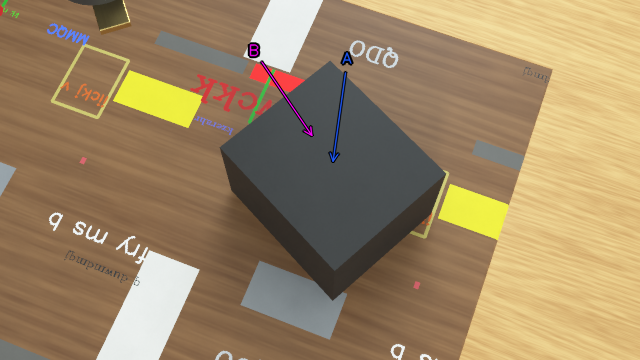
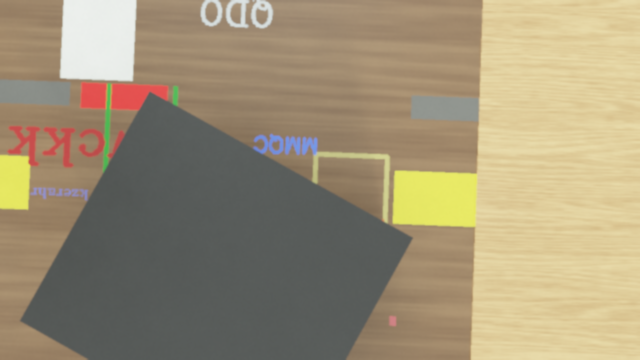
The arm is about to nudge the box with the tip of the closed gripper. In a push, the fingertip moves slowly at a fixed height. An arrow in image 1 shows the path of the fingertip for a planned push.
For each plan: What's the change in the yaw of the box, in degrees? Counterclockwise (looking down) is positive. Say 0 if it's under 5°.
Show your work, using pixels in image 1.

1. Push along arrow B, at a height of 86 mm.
Center of mass: [331, 182]
Path: [261, 62] to [311, 135]
Looking along the push, its line passes 1 mm left of the center of mass.
That leaves almost no lever to turn it.
Answer: 0
